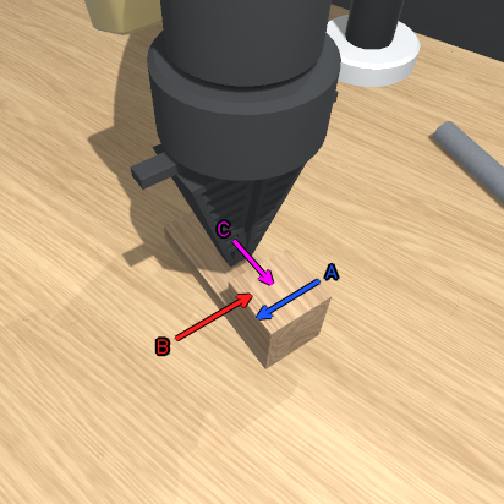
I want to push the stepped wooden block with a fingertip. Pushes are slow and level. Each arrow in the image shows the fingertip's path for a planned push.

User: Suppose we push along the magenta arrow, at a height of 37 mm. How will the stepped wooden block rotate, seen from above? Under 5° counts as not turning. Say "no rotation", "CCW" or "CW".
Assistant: no rotation
